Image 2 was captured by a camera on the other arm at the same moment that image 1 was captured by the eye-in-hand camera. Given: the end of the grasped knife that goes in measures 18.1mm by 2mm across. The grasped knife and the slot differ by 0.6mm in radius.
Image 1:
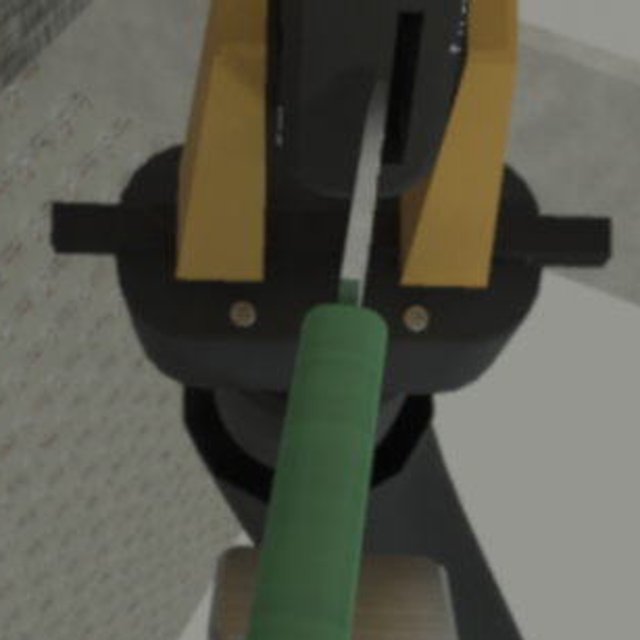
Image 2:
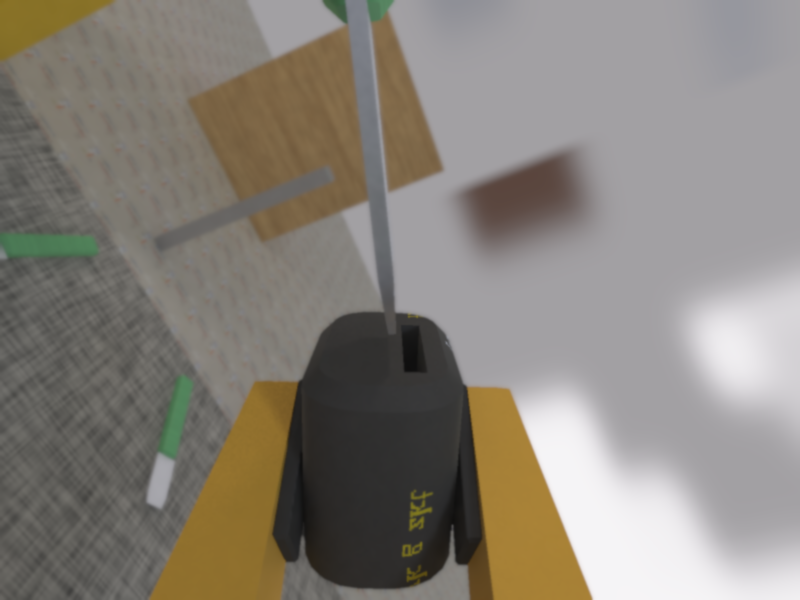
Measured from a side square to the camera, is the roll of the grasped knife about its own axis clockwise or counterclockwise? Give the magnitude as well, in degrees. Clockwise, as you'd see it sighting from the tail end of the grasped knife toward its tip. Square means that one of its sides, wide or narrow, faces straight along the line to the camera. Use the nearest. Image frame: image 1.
2° counterclockwise
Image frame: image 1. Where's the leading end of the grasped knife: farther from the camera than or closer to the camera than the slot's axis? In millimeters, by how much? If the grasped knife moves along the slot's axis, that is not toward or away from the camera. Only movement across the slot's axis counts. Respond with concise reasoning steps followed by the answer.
Image 1: tip at [375, 136], slot at [401, 92]
Image 2: tip at [392, 313], slot at [412, 345]
Let g be the gap along the axis, d the offset away from image 1's camera, and s the offset to the right in image 1
s ≈ -3.8 mm
In image 1 it looks 4.2 mm out along the axis: 0.46 g + 0.89 d + 0.03 s = 4.2
In image 2 it looks 4.4 mm out along the axis: 0.93 g - 0.35 d + 0.1 s = 4.4
Solving: g = 5.8 mm, d = 1.8 mm
Answer: 1.8 mm farther
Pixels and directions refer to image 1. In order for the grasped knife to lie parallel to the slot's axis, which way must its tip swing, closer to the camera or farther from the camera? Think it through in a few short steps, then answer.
Tip at [375, 136]
50 mm back along its center line: [330, 435]
If it were straight, that would be at [401, 409]
The difference has a component of 19.9 px farther from the camera
At about 7.44 px/mm, that's 19.9 / 7.44 = 2.7 mm
Its tail end leans asin(2.7 / 50) = 3° that way, so its tip points closer to the camera
Answer: Farther
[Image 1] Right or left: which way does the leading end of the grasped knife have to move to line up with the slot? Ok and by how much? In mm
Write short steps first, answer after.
Tip at [375, 136], slot at [401, 92]
Gap along the axis ≈ 5.8 mm
Pushed straight in, it lands at [373, 112]
Its miss has a component of 30.2 px left
Scale that way ≈ 7.89 px/mm
Offset = 30.2 / 7.89 = 3.8 mm
Answer: 3.8 mm right
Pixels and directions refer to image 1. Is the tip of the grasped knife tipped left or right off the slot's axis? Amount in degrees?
9° right
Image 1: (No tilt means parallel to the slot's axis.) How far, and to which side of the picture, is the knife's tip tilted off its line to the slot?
9° to the right
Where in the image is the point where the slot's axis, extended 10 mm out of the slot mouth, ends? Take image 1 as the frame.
[406, 134]
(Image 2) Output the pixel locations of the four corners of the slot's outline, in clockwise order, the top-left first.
[400, 324], [419, 325], [427, 372], [403, 372]
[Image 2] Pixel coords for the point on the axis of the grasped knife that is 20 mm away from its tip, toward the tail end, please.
[376, 169]
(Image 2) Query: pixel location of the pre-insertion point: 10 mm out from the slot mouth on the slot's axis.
[415, 281]
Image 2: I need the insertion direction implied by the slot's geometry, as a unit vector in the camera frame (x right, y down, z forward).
[-0.04, 0.96, 0.27]
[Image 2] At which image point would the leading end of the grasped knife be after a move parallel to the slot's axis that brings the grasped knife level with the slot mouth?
[390, 351]
